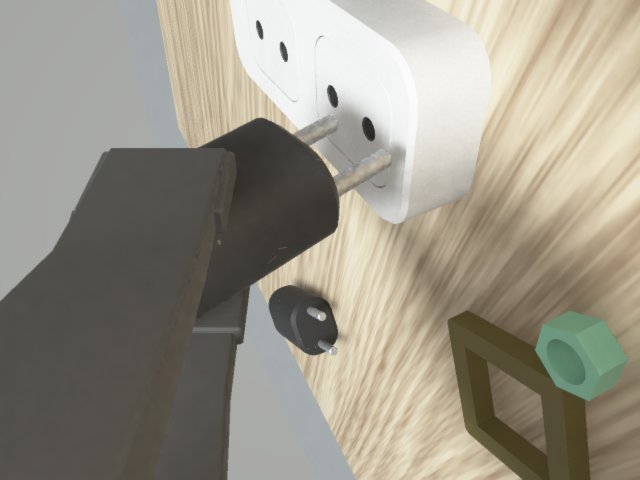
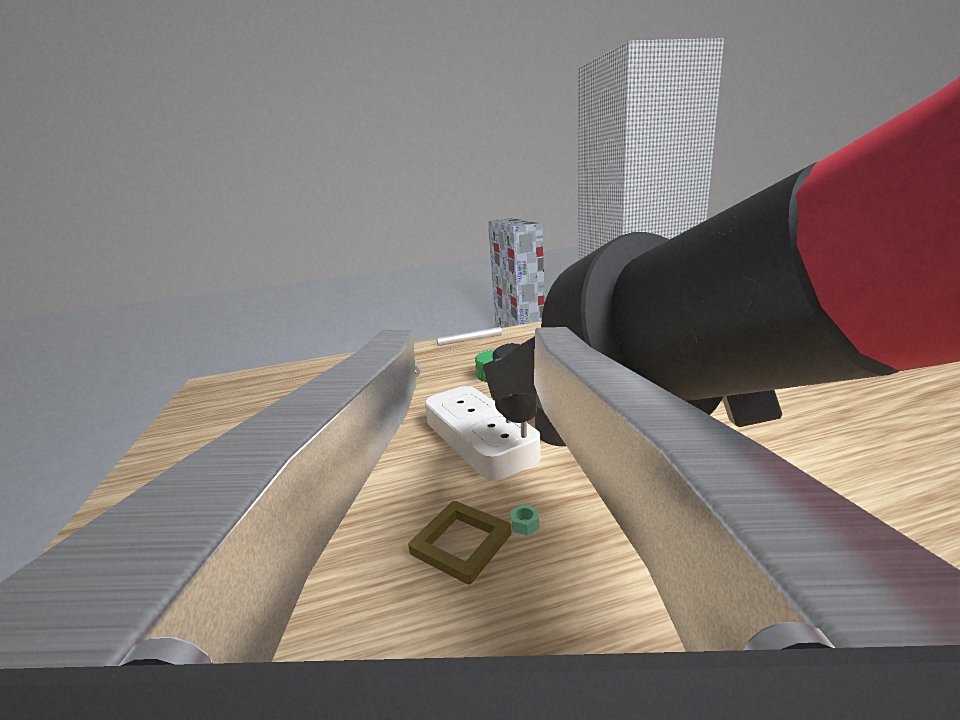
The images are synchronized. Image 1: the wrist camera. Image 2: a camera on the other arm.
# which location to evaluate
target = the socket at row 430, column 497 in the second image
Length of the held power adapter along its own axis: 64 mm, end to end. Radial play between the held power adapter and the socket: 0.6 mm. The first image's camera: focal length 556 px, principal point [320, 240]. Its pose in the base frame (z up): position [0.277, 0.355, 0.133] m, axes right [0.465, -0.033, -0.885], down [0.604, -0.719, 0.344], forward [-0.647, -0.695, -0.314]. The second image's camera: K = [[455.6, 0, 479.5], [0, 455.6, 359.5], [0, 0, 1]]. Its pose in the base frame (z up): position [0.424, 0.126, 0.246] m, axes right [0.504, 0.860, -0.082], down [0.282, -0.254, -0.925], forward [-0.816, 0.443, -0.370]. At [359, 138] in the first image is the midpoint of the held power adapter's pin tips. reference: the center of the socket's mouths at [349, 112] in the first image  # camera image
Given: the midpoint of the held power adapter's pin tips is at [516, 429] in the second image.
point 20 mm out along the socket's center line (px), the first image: [281, 133]
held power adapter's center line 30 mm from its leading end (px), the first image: [252, 199]
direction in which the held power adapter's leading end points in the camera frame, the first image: [0.78, -0.50, 0.37]
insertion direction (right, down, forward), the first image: [0.88, -0.34, 0.31]
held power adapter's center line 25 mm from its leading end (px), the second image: [515, 401]
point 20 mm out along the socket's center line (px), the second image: [496, 407]
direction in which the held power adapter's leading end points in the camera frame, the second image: [0.06, 0.84, 0.54]
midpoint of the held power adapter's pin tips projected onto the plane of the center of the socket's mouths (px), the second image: [516, 438]
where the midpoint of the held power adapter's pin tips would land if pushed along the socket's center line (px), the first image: [387, 129]
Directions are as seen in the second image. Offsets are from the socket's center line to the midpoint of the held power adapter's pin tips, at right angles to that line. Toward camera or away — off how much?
12.9 mm toward the camera.
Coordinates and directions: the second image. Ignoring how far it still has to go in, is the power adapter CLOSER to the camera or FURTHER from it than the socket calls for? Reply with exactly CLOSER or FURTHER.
CLOSER
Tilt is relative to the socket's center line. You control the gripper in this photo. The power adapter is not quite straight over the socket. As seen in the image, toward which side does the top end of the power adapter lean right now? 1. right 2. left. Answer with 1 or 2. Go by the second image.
1
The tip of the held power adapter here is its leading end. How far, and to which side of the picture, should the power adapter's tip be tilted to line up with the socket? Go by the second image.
1.6° to the right
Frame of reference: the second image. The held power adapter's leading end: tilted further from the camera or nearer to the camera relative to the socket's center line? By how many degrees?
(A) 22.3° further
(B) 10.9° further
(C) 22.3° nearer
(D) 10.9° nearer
B
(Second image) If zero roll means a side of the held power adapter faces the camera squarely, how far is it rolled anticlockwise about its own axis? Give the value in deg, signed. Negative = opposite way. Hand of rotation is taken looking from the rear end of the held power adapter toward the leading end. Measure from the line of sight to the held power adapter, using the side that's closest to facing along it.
+34.2
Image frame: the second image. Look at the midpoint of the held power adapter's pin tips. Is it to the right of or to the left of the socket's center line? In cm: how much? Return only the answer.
right, 1.34 cm
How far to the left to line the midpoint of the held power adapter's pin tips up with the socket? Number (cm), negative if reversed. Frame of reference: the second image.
+1.34
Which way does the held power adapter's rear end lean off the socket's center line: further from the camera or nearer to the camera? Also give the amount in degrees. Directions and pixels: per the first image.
nearer, 5.6°
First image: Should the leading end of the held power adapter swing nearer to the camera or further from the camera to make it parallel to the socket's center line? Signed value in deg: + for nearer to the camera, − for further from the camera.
+5.6
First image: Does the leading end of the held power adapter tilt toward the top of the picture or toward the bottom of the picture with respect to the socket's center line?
up
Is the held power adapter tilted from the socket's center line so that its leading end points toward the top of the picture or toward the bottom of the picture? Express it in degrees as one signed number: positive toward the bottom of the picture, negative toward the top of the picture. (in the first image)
-9.4
